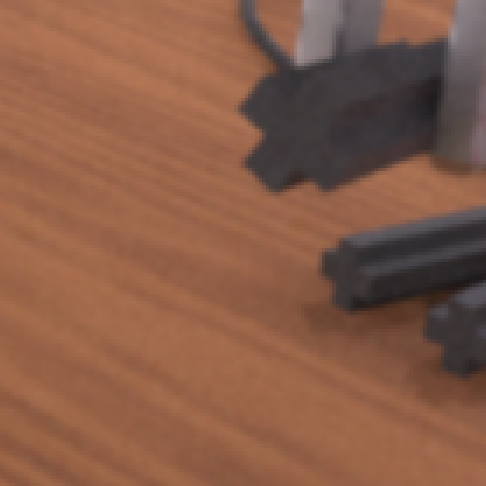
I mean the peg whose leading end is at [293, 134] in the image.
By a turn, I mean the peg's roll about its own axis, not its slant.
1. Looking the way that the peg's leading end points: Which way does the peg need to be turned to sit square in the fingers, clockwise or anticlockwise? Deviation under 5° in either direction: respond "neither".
clockwise

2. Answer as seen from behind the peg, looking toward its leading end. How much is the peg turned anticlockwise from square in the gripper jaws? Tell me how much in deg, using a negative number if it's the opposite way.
29
